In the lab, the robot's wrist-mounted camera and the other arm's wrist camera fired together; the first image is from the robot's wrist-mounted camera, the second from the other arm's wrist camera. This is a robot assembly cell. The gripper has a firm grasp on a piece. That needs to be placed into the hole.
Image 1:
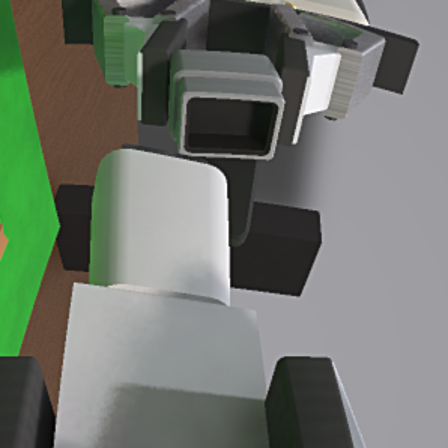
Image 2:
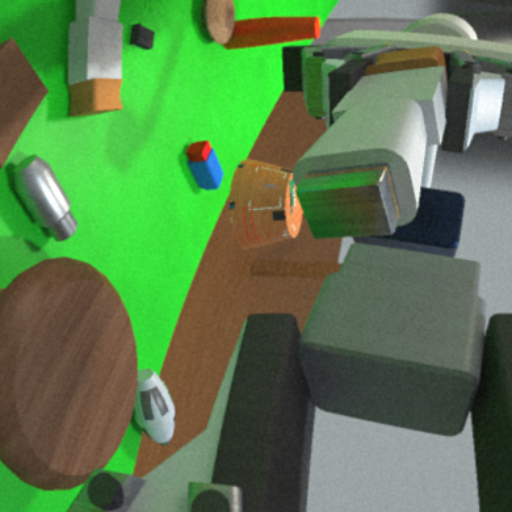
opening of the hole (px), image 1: [230, 127]
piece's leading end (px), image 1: [158, 173]
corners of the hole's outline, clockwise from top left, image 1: [191, 100], [274, 106], [265, 153], [187, 149]
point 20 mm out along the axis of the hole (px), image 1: [243, 176]
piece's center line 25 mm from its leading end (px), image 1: [157, 251]
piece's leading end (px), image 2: [343, 213]
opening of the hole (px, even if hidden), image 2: [413, 285]
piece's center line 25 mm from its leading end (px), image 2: [372, 154]
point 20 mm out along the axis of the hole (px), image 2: [430, 221]
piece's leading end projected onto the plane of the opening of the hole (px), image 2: [325, 249]
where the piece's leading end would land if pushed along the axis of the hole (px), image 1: [157, 146]
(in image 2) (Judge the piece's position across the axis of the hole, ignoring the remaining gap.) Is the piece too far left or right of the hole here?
left
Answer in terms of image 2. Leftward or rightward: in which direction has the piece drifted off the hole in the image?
Leftward
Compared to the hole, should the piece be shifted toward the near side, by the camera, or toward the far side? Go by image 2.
Toward the far side, 0.7 mm.
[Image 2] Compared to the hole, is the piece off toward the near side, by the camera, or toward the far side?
Toward the near side, 0.7 mm.
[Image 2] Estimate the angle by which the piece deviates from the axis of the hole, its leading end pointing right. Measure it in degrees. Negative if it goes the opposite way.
1.5
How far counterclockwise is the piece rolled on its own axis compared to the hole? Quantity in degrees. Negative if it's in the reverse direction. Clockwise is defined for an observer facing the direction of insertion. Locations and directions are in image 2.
-11.9
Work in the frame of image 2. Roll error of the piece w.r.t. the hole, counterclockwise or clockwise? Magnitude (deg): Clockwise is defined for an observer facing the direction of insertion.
clockwise, 11.9 degrees
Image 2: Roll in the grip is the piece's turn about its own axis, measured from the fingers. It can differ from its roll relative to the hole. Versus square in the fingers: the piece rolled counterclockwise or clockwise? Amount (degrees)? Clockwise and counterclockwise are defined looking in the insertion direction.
clockwise, 13.1 degrees
